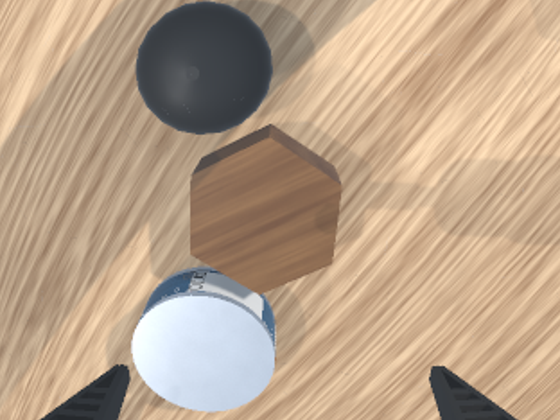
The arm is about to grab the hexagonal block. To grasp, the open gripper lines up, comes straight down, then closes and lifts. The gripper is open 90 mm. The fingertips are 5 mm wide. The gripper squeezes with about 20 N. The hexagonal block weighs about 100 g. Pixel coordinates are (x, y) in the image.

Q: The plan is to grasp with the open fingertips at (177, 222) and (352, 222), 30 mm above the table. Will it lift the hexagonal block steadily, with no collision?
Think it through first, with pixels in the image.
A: Way in: clear.
The fingers overlap it by 6 mm from their tips.
Width at the pads: 73 mm
Once gripped, the pads press on it head-on.
Weight: about 100 g
Center of mass: (264, 208), 3 mm horizontally from the middle of where it's gripped
The pads can hold that.
Answer: Yes
